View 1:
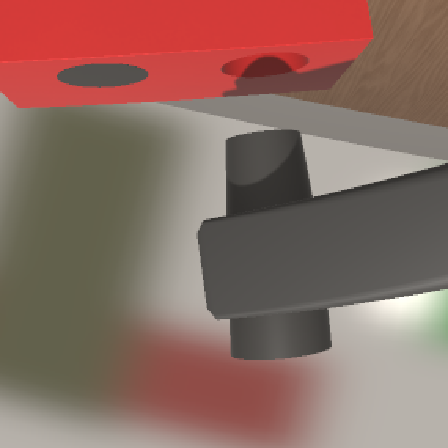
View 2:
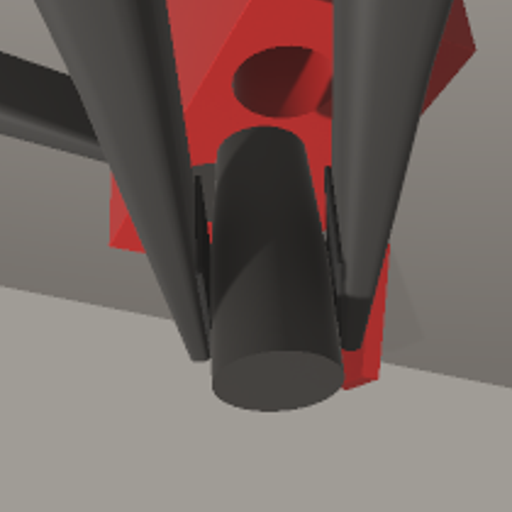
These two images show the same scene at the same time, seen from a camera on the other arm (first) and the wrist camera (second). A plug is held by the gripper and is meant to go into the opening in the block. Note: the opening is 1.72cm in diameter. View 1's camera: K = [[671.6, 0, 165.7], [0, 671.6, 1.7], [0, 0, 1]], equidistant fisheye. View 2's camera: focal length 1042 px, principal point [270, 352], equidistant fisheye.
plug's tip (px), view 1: [263, 137]
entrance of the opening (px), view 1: [265, 65]
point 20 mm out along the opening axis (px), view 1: [275, 168]
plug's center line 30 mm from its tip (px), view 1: [277, 301]
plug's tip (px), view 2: [261, 155]
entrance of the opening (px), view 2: [285, 83]
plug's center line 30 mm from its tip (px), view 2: [274, 324]
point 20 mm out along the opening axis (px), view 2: [294, 180]
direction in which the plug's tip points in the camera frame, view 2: [-0.06, -0.88, 0.48]
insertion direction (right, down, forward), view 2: [-0.06, -0.88, 0.47]
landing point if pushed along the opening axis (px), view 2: [256, 85]
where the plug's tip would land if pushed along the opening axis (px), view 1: [255, 60]

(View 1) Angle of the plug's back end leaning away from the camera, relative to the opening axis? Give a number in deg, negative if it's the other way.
-0.1

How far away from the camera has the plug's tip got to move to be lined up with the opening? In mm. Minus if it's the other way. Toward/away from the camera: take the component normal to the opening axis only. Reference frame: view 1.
4.4

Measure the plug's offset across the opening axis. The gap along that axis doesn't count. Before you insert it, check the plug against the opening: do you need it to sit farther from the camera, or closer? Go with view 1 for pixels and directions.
Farther
